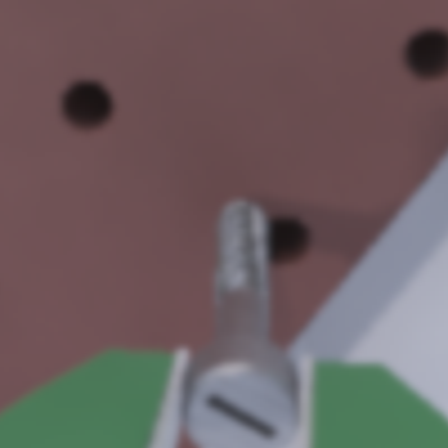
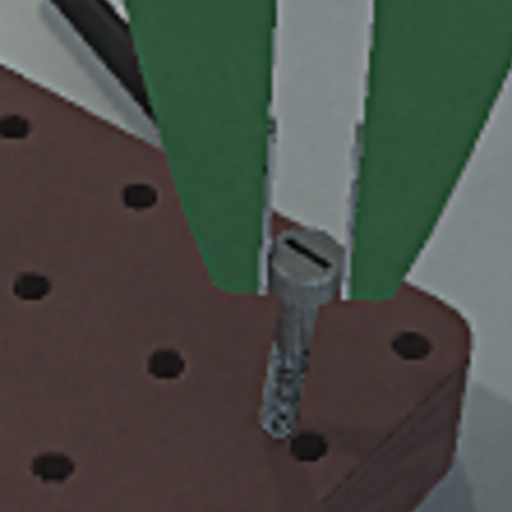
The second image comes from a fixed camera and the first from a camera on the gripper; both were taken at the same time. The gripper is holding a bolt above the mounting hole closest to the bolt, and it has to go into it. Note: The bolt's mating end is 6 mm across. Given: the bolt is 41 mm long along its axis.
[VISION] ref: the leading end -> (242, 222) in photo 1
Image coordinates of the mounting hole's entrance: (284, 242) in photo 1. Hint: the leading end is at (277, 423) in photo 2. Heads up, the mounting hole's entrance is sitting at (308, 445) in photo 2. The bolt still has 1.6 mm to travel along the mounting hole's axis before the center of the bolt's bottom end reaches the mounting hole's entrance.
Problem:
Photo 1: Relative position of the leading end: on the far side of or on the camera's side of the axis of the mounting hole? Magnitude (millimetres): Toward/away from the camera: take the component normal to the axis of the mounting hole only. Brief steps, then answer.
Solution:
Photo 1: leading end at (242, 222), mounting hole at (284, 242)
Photo 2: leading end at (277, 423), mounting hole at (308, 445)
Let g be the gap along the axis, d the offset away from photo 1's camera, and s the offset to the right in photo 1
s ≈ -5.5 mm
In photo 1 it looks -1.9 mm out along the axis: 0.38 g + 0.92 d + 0.04 s = -1.9
In photo 2 it looks 3.3 mm out along the axis: 0.67 g - 0.74 d - 0.05 s = 3.3
Solving: g = 1.7 mm, d = -2.5 mm
Answer: 2.5 mm to the camera's side
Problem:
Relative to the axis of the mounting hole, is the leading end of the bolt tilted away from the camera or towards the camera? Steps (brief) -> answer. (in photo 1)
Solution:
Leading end at (242, 222)
30 mm back along its center line: (241, 353)
If it were straight, that would be at (223, 331)
The difference has a component of 20.7 px away from the camera
At about 8.72 px/mm, that's 20.7 / 8.72 = 2.4 mm
Its back end leans asin(2.4 / 30) = 5° that way, so its leading end points towards the camera
Answer: towards
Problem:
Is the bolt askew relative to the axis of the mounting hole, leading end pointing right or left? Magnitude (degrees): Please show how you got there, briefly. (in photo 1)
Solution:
Leading end at (242, 222)
30 mm back along its center line: (241, 353)
If it were straight, that would be at (223, 331)
The difference has a component of 21.1 px right
At about 9.81 px/mm, that's 21.1 / 9.81 = 2.2 mm
Its back end leans asin(2.2 / 30) = 4° that way, so its leading end points left
Answer: 4° left
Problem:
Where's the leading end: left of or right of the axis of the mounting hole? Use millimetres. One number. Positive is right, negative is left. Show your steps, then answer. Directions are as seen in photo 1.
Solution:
Leading end at (242, 222), mounting hole at (284, 242)
Gap along the axis ≈ 1.6 mm
Pushed straight in, it lands at (243, 217)
Its miss has a component of 44.6 px left
Scale that way ≈ 8.06 px/mm
Offset = 44.6 / 8.06 = 5.5 mm
Answer: -5.5
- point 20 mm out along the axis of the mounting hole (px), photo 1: (278, 311)
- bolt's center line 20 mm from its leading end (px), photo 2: (291, 345)
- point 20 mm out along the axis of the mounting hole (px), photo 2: (315, 359)
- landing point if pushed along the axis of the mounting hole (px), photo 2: (277, 429)
